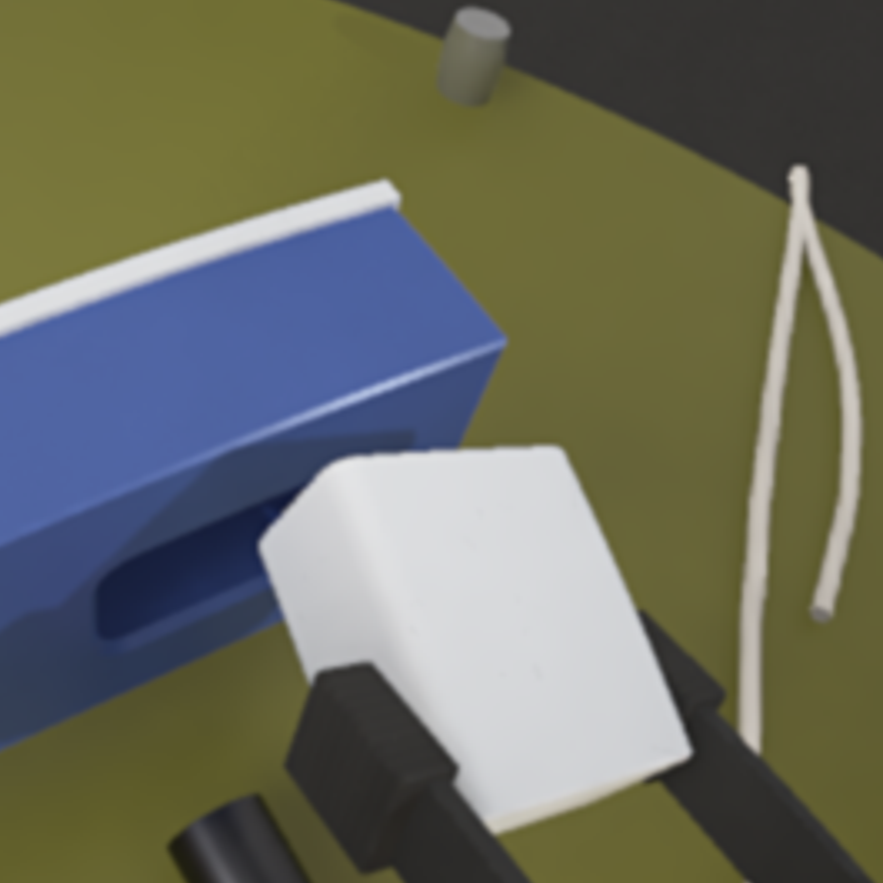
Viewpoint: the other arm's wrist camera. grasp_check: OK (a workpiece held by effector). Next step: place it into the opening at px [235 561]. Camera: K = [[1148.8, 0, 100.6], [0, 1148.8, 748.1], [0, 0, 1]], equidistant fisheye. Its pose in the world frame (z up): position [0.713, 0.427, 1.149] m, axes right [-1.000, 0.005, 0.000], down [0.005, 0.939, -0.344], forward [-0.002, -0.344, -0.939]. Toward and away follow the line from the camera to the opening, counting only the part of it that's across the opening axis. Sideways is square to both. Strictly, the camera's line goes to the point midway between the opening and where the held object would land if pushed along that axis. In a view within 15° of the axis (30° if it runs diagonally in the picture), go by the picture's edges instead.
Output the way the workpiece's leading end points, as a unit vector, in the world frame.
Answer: [0.29, -0.95, 0.10]
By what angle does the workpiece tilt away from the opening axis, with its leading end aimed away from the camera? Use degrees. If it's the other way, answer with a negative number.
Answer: -1
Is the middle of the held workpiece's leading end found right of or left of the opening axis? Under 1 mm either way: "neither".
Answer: right
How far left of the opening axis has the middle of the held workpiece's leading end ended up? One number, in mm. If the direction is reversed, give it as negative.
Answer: -29.3
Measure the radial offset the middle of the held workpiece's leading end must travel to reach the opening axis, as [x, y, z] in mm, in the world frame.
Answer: [17.7, 8.7, -26.7]
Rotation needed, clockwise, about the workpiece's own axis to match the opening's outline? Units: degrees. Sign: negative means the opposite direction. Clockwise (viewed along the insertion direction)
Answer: -17
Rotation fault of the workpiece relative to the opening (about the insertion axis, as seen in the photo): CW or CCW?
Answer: CW
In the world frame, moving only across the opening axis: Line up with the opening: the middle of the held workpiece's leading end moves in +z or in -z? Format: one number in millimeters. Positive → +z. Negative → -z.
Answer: -26.7
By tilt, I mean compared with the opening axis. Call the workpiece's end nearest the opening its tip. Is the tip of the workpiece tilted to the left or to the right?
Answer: The tip is tilted to the right.
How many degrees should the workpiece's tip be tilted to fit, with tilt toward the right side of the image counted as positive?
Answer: -11°
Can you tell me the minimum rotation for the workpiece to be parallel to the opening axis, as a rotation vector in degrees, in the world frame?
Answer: [5, 3, 10]
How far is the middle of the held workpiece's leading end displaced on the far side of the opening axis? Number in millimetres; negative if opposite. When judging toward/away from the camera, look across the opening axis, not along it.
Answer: -15.8
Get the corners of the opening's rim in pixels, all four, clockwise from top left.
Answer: (102, 575), (375, 460), (342, 551), (102, 658)
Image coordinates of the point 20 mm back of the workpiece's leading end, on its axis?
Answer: (466, 617)
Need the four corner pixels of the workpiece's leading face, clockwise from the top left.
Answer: (334, 458), (566, 446), (475, 522), (253, 547)
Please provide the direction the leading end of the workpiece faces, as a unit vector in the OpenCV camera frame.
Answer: [-0.29, -0.93, 0.23]
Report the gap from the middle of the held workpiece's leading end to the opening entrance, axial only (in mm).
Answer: 13.4
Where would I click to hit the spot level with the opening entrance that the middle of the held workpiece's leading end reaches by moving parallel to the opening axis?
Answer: (366, 426)
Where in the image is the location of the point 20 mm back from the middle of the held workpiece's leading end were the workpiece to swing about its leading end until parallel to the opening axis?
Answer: (489, 603)
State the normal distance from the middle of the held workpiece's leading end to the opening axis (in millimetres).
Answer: 33.3
